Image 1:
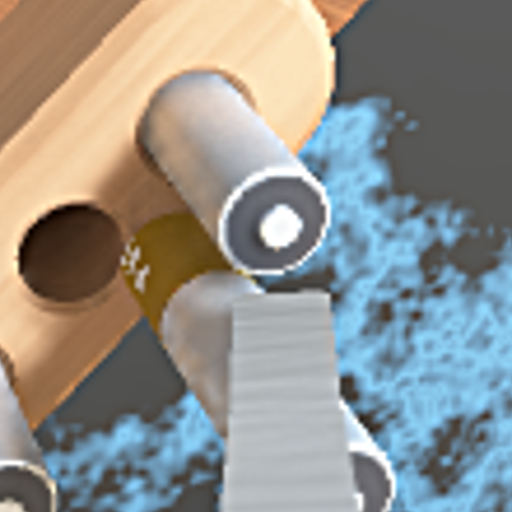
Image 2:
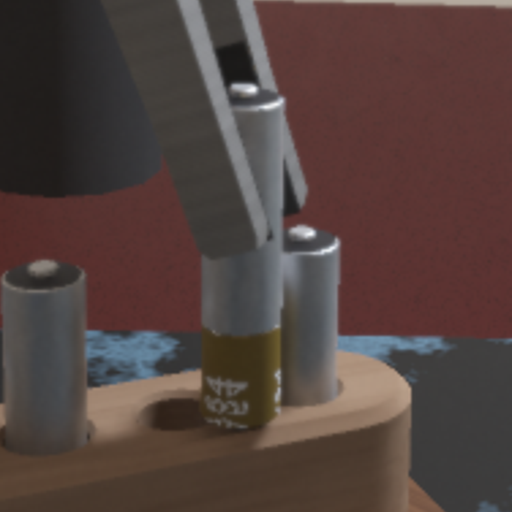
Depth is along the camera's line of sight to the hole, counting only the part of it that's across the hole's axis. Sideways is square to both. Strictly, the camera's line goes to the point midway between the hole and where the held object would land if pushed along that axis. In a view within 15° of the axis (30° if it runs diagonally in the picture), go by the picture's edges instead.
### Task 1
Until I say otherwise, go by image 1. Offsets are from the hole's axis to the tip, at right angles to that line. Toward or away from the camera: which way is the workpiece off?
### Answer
Away from the camera
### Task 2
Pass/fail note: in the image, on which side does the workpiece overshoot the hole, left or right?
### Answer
Right
